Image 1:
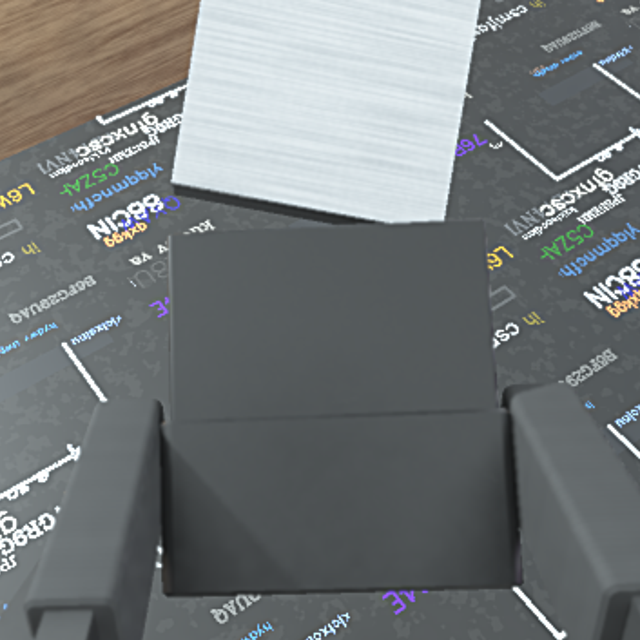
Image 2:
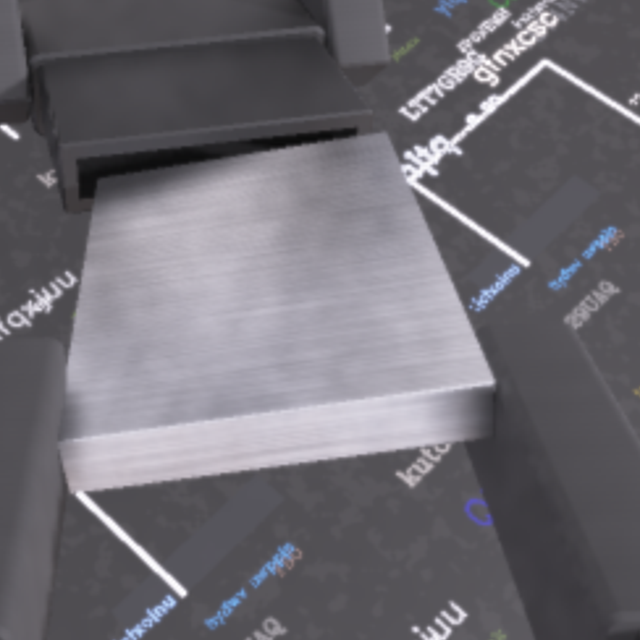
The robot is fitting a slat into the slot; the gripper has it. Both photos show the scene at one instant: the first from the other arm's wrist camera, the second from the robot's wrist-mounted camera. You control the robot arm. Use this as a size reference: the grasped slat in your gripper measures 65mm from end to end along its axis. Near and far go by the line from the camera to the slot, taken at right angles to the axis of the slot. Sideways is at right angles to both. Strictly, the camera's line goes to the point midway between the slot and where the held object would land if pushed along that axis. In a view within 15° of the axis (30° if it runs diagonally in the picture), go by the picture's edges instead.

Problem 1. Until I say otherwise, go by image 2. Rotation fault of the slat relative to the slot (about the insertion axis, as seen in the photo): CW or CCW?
CCW
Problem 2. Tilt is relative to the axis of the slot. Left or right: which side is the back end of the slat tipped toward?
Left
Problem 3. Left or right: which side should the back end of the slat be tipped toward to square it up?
Right
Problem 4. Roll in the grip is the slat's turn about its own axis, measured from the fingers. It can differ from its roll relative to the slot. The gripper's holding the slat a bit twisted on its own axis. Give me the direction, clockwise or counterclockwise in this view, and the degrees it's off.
Counterclockwise, 8°
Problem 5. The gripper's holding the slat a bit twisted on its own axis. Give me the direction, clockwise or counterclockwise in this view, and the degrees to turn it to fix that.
Clockwise, 8°
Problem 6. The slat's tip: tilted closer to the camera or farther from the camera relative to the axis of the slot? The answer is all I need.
Farther
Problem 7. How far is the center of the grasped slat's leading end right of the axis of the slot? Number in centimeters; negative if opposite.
0.22
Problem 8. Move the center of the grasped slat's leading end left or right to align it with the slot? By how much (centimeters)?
Left, 0.22 cm
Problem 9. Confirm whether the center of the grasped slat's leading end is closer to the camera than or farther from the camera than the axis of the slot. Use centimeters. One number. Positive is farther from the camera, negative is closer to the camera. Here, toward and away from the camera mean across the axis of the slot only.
0.11
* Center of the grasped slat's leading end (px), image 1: [305, 214]
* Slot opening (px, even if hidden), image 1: [323, 239]
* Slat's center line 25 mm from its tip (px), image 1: [332, 45]
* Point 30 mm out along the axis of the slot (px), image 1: [314, 48]
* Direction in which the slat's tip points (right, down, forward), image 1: [-0.16, 0.99, 0.01]
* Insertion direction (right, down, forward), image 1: [0.03, 0.99, -0.13]
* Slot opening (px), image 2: [219, 163]
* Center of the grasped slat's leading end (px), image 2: [243, 175]
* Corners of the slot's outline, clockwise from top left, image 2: [76, 158], [357, 126], [354, 167], [79, 199]
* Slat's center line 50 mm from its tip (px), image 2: [265, 359]
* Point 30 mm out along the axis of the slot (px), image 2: [275, 279]
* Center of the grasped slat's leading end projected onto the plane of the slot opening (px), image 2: [236, 161]
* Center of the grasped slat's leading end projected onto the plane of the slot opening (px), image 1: [306, 240]
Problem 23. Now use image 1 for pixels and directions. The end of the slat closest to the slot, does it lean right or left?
It leans left.
